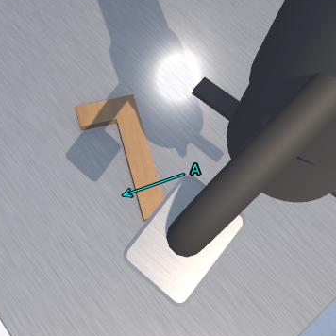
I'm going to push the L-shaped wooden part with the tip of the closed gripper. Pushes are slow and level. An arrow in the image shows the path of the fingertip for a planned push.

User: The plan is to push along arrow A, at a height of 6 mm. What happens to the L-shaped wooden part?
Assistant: It slides, and turns clockwise by about 25° (seen from above).
